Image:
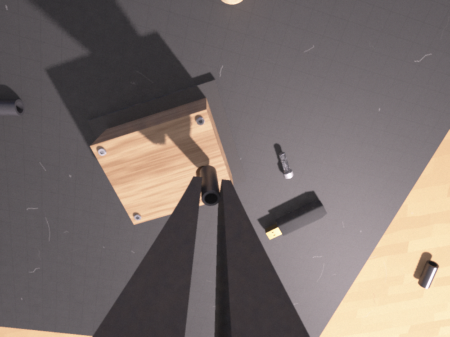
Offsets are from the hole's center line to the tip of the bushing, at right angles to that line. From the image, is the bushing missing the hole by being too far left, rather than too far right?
No
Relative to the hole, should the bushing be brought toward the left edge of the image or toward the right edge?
It should be brought toward the left edge.
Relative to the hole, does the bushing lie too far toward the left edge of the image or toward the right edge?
It lies too far toward the right edge.
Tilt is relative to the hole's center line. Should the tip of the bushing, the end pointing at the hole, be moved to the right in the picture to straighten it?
Yes
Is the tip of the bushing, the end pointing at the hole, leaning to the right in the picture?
No
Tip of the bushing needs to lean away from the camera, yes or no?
Yes
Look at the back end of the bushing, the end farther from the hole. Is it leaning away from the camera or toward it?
Away
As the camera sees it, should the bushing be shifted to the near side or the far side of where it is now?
the far side
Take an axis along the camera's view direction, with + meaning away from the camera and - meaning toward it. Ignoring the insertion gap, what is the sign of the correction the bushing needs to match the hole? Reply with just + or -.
+
